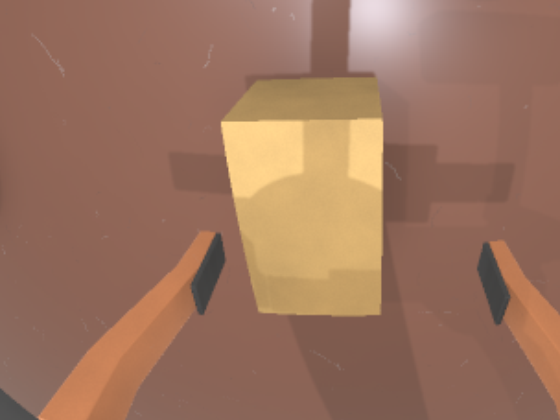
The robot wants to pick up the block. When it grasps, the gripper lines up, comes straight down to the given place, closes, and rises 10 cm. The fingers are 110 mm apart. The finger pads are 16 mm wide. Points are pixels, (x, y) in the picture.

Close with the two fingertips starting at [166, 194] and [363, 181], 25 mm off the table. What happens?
A finger hits the block on the way in.
